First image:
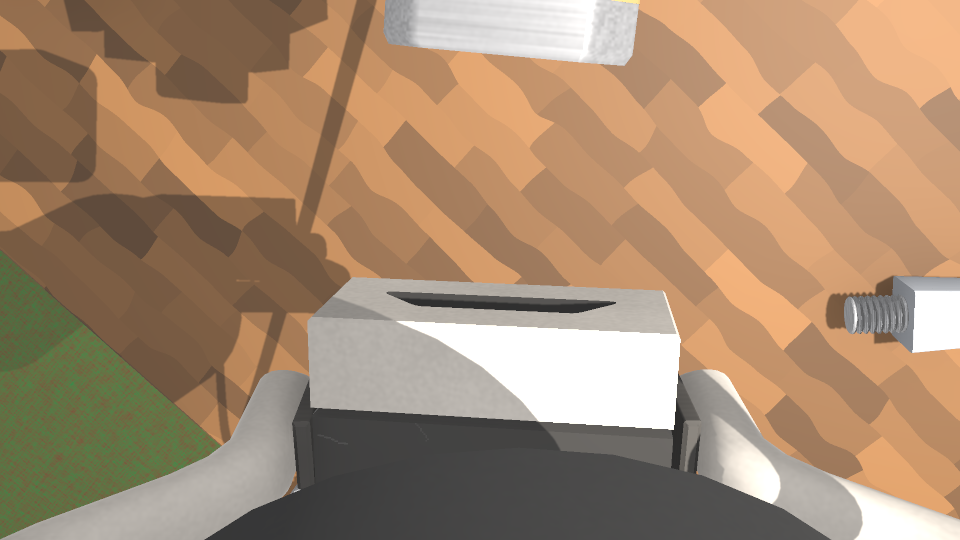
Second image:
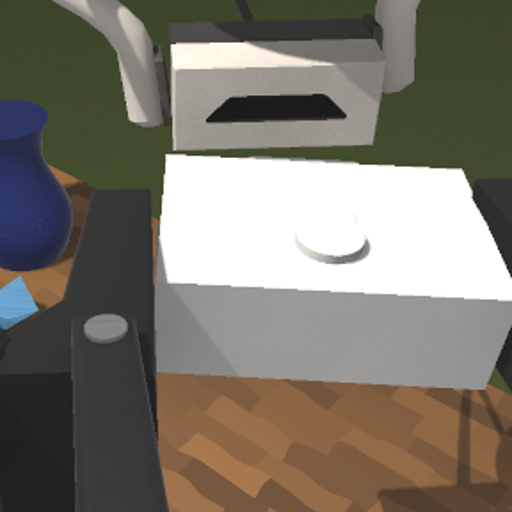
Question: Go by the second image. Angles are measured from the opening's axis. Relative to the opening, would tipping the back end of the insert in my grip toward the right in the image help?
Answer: Yes
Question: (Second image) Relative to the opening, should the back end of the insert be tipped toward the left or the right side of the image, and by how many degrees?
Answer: Toward the right side, 4.0 degrees
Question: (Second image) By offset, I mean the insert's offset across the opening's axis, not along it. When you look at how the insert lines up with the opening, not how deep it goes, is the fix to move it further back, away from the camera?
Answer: Yes
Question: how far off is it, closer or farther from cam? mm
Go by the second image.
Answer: closer, 4.0 mm
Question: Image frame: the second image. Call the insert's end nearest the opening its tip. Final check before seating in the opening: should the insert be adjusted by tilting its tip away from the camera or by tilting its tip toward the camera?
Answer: It should be adjusted by tilting its tip 1.7° toward the camera.
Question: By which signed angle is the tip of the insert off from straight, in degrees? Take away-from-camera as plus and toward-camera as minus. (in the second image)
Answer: +1.7°
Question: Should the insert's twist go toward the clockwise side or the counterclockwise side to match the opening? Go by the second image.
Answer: counterclockwise
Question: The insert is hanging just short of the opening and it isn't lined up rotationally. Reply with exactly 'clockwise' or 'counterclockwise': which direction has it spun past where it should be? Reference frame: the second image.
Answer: clockwise
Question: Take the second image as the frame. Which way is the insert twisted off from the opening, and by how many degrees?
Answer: Clockwise, 2.7°
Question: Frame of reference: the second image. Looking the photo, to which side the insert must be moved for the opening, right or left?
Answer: Left
